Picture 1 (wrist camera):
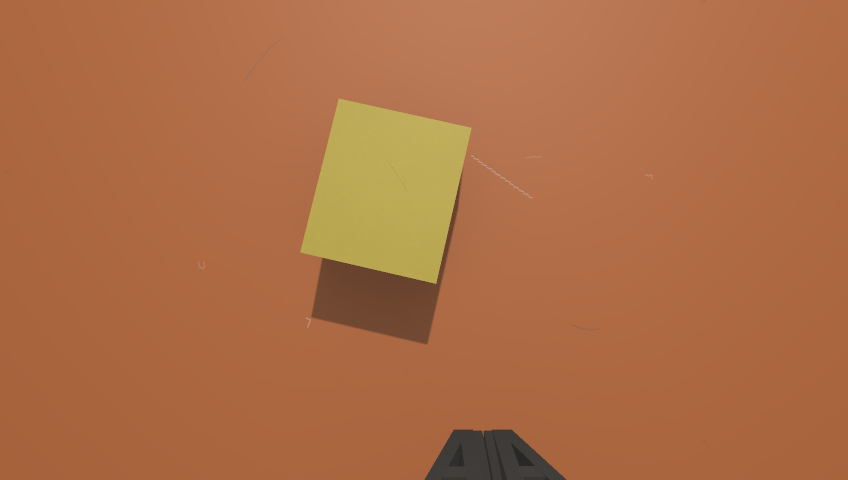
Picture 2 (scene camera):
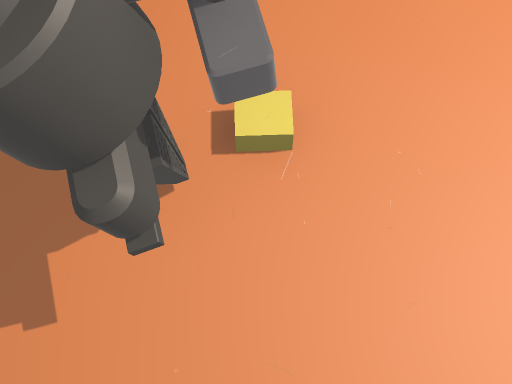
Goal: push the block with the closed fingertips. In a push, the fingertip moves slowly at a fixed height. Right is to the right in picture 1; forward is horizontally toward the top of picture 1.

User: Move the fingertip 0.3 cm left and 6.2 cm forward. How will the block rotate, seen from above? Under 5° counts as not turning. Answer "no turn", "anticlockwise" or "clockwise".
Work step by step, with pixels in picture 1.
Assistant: The push goes from (482, 445) to (464, 135).
In picture 1, it goes mostly up.
The center of mass is at (390, 198).
The push's line passes right of the center of mass.
Pushing up, right of the center of mass, turns it counterclockwise.
Answer: anticlockwise
